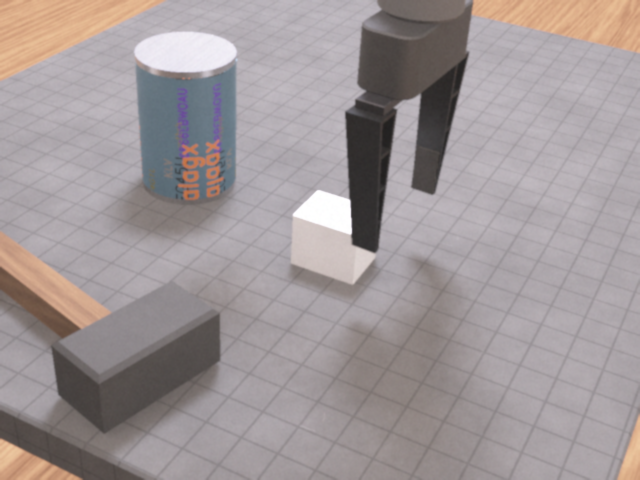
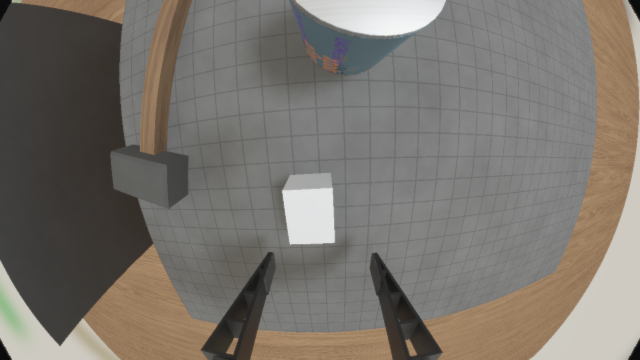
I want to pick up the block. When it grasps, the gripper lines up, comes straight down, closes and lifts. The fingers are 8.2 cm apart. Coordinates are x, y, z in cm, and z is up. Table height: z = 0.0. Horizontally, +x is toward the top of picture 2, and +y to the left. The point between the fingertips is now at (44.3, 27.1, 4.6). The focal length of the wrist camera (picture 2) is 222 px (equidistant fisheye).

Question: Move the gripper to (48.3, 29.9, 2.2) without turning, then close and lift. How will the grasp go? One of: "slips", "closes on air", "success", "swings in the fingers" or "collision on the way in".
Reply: success

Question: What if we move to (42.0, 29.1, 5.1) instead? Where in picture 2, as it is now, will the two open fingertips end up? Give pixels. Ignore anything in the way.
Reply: (256, 281) and (346, 284)

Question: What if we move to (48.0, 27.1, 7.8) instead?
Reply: (260, 246) and (385, 247)

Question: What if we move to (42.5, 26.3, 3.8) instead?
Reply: (287, 270) and (375, 270)

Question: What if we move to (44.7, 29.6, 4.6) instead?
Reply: (247, 255) and (342, 258)

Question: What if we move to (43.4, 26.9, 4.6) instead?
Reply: (278, 268) and (371, 268)

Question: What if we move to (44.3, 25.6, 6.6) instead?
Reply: (288, 276) and (392, 275)

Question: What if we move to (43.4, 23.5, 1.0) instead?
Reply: (318, 246) and (397, 244)

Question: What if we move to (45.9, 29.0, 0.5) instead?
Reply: (263, 221) and (345, 223)
